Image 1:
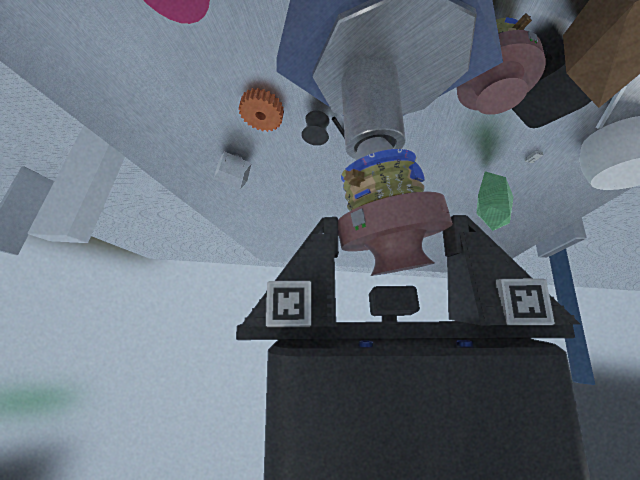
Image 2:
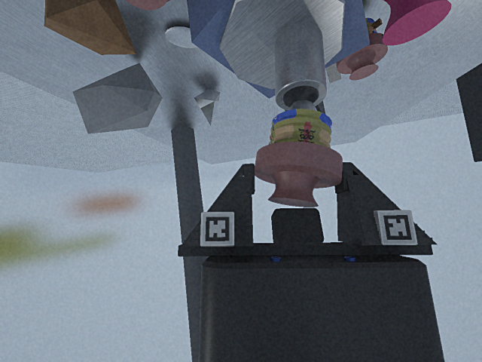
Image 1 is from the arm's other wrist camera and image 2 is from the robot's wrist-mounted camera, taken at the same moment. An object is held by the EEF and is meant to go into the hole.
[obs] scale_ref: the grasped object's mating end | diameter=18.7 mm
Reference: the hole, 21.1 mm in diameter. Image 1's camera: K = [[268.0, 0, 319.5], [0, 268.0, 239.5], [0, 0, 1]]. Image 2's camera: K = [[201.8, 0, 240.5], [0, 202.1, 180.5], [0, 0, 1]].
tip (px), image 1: (371, 145)
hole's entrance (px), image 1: (375, 146)
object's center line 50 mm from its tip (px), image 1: (395, 243)
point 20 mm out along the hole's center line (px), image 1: (378, 183)
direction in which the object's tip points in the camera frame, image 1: [-0.18, -0.96, 0.21]
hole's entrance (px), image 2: (300, 97)
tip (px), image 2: (302, 106)
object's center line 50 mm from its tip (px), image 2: (294, 182)
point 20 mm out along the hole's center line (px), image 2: (301, 127)
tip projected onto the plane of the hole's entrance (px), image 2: (302, 103)
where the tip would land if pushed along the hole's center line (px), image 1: (371, 141)
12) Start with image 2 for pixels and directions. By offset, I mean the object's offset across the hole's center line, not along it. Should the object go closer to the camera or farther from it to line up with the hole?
Closer
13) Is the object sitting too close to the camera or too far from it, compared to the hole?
Too far
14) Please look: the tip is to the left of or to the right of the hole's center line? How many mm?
right, 1.1 mm
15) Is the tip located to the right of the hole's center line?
yes
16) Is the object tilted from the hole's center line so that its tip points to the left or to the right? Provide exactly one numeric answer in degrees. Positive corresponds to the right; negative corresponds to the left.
8
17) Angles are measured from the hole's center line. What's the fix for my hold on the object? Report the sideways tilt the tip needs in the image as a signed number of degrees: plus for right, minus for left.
-8°
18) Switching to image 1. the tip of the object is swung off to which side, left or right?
left
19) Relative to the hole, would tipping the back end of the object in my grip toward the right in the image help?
No
